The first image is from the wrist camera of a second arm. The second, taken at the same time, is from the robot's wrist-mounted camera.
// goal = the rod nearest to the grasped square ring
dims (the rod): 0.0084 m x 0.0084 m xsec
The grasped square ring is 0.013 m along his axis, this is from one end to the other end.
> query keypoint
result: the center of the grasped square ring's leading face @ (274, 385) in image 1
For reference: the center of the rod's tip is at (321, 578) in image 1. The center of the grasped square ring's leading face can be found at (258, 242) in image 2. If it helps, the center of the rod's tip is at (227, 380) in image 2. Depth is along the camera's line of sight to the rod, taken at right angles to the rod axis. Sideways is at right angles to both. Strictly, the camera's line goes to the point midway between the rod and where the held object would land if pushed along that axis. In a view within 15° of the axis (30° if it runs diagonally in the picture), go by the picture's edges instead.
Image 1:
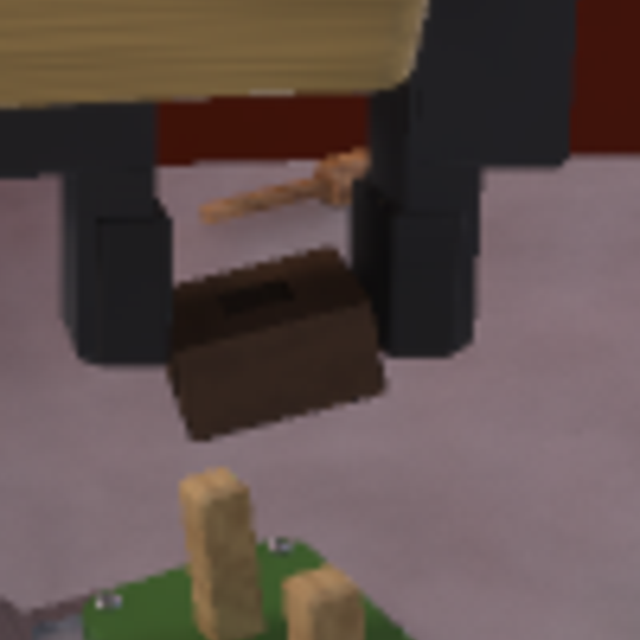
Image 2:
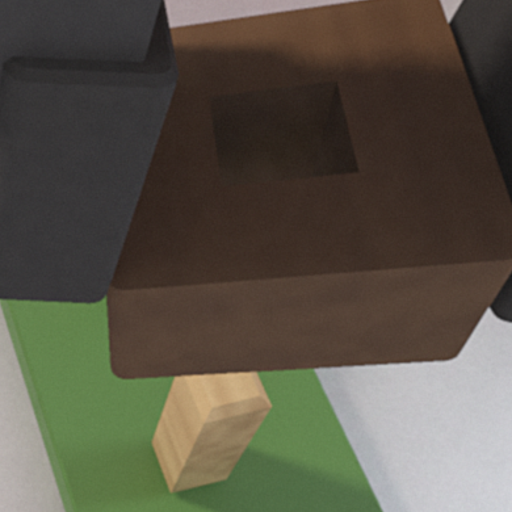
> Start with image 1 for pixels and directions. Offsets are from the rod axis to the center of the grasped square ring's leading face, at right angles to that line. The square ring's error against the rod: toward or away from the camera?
Toward
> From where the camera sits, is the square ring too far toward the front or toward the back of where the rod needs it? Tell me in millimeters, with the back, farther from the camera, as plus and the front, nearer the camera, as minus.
-3 mm
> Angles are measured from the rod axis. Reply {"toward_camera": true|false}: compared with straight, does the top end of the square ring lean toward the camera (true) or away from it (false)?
{"toward_camera": false}
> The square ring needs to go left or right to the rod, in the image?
Right
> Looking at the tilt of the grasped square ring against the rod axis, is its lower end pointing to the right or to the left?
right
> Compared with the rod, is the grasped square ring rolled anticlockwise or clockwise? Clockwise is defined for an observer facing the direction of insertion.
clockwise
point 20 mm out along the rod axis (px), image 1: (309, 453)
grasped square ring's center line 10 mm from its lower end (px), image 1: (259, 316)
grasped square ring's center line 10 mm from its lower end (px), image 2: (274, 160)
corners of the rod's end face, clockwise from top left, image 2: (194, 365), (241, 353), (260, 395), (212, 407)
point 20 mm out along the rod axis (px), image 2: (269, 292)
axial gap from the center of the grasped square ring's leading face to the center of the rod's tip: 32 mm
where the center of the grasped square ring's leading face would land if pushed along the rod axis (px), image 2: (193, 398)
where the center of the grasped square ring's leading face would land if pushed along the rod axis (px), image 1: (295, 591)
